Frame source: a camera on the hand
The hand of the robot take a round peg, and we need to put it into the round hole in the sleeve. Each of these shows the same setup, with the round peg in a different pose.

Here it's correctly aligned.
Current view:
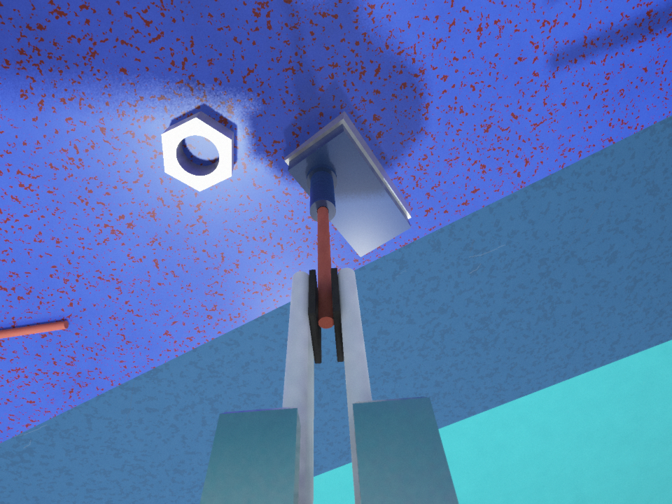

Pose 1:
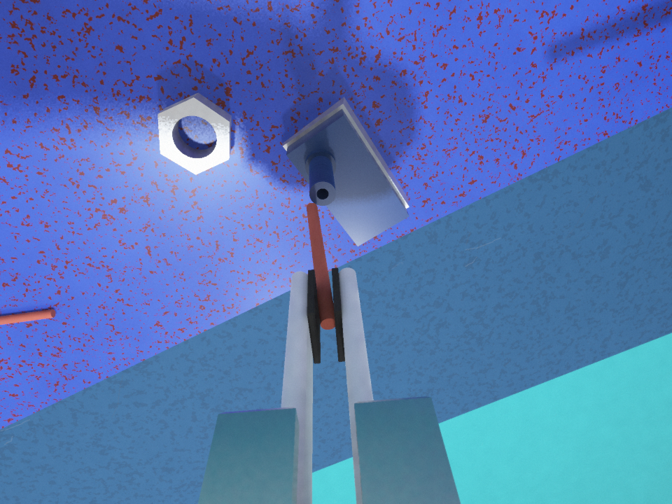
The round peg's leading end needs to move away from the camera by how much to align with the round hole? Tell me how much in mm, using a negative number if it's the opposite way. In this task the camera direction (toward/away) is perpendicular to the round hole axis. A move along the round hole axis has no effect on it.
-5
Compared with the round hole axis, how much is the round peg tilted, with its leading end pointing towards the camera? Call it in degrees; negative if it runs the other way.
3
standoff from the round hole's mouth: 2 mm

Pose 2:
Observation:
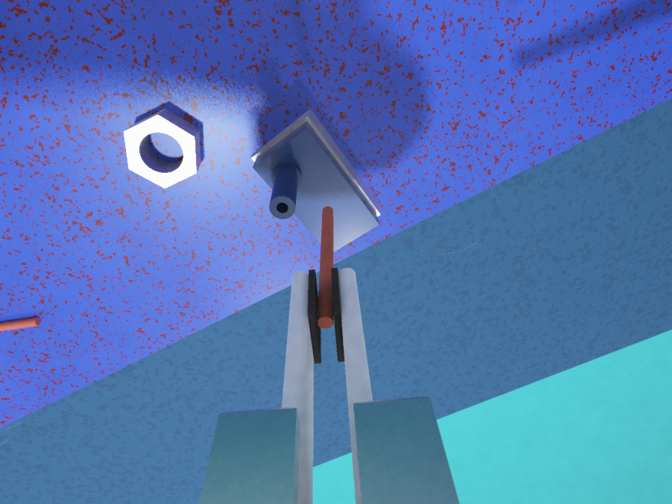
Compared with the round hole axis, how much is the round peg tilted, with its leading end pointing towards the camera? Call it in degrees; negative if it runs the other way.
0
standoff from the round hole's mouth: 3 mm

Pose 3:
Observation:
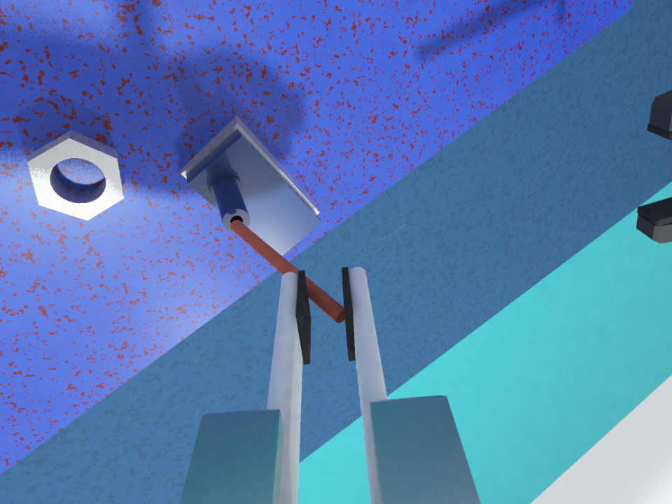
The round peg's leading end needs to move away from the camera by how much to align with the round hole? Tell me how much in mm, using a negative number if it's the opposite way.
2
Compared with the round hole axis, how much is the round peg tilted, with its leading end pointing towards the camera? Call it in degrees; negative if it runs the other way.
3
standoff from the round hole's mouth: 6 mm
